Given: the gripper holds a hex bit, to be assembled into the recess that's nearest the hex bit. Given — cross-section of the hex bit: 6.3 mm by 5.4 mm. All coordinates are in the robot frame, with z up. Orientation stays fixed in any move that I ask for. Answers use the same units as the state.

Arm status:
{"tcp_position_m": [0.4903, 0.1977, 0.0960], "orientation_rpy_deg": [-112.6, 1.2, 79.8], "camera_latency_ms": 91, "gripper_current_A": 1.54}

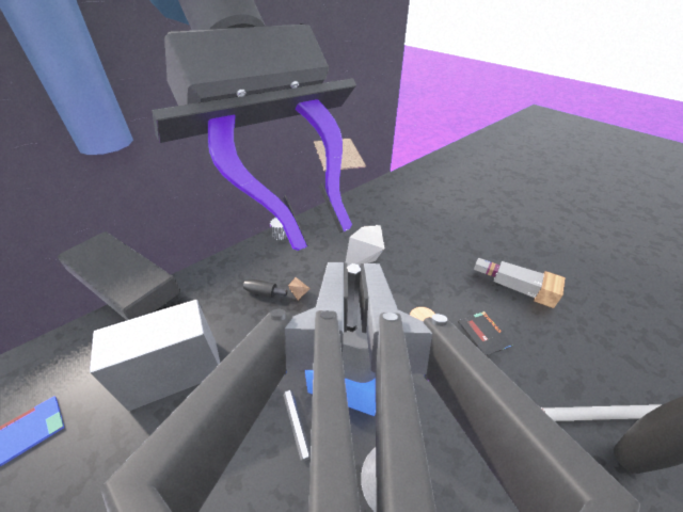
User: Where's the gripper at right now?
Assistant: [0.4903, 0.1977, 0.0960]
